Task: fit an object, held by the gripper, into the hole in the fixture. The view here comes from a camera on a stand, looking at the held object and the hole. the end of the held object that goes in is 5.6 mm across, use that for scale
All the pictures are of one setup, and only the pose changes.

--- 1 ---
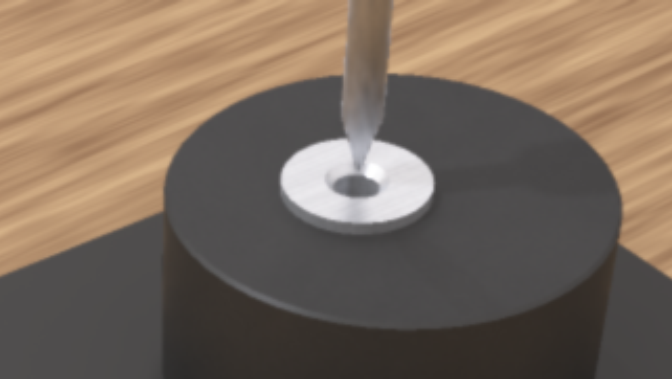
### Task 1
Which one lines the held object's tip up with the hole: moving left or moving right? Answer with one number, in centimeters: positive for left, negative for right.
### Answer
0.00
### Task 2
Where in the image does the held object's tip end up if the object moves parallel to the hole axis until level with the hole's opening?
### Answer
(357, 179)
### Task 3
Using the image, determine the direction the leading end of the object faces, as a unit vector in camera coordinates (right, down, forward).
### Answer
[0.01, 0.73, 0.69]

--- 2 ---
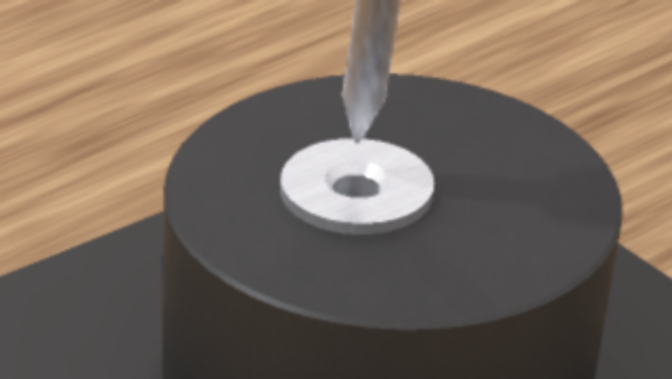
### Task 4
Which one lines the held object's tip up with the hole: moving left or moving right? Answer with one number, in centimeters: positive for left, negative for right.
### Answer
-0.04
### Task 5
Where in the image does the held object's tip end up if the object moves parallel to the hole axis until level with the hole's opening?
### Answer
(354, 174)
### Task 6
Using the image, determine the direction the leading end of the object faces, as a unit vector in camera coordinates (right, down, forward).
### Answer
[-0.01, 0.54, 0.84]

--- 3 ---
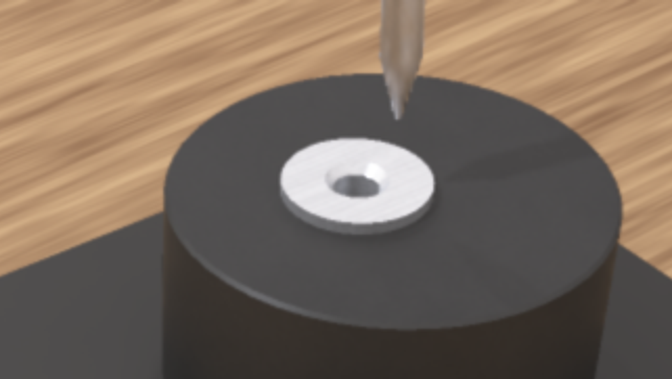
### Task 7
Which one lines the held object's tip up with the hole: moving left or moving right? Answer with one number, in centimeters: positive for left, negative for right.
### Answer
0.47
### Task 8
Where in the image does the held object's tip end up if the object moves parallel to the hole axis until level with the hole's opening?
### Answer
(393, 174)
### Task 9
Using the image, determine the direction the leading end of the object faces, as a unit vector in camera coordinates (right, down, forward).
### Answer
[0.03, 0.84, 0.55]

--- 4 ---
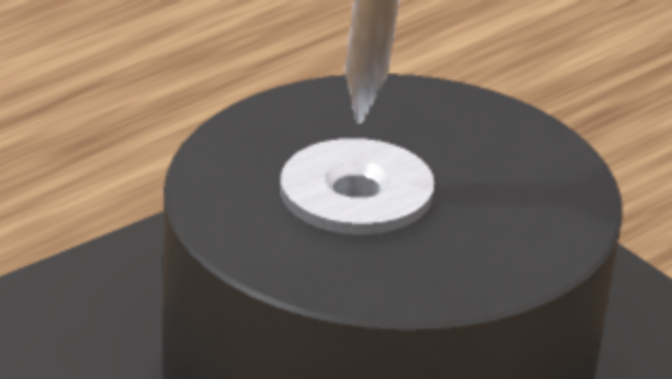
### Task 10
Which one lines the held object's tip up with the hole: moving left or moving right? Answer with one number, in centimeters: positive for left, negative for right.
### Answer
-0.03
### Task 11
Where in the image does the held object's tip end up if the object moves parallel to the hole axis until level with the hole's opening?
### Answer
(354, 190)
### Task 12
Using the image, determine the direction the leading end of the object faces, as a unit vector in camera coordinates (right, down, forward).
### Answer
[-0.02, 0.62, 0.78]

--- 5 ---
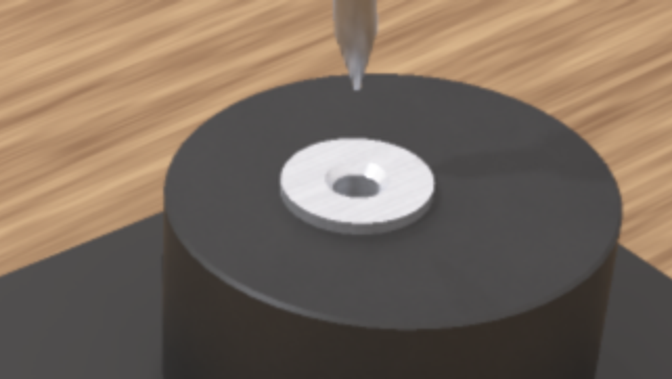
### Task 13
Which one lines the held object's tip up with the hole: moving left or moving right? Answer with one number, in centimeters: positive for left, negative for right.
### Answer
-0.09
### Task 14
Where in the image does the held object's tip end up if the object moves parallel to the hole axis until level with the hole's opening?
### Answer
(351, 168)
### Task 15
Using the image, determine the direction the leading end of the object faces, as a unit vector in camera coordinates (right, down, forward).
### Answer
[0.11, 0.71, 0.70]

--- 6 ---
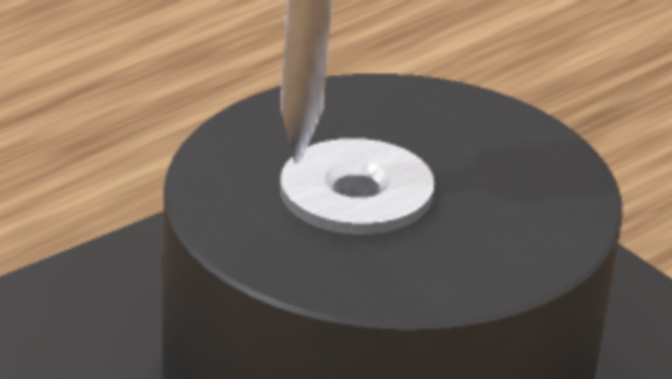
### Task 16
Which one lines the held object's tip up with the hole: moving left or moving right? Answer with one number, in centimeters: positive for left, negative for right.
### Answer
-0.81
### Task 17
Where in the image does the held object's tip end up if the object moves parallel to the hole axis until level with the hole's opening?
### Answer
(296, 186)
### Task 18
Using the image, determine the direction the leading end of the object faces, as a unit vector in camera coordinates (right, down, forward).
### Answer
[0.00, 0.73, 0.68]

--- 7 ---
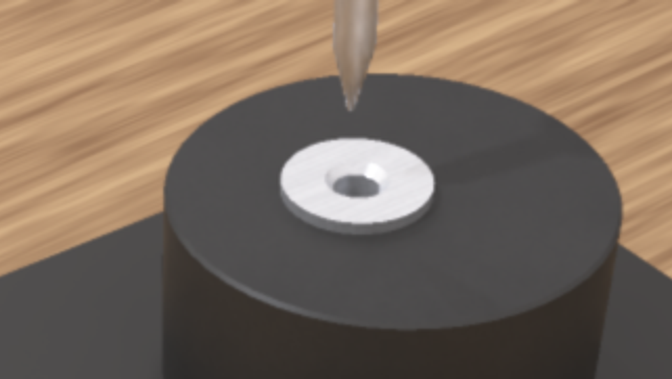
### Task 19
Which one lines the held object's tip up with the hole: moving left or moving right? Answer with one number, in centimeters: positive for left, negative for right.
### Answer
-0.16
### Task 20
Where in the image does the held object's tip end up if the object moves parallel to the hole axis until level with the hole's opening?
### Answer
(345, 181)
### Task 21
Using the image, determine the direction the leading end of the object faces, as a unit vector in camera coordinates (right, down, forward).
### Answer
[0.01, 0.86, 0.50]

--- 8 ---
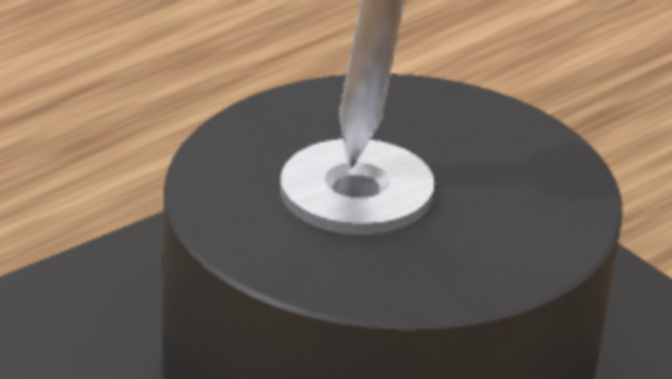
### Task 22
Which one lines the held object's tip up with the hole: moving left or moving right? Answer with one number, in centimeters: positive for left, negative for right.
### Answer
-0.10
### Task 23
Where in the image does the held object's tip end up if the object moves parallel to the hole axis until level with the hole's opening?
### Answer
(350, 167)
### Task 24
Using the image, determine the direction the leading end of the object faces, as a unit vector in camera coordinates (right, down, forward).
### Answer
[-0.07, 0.65, 0.75]
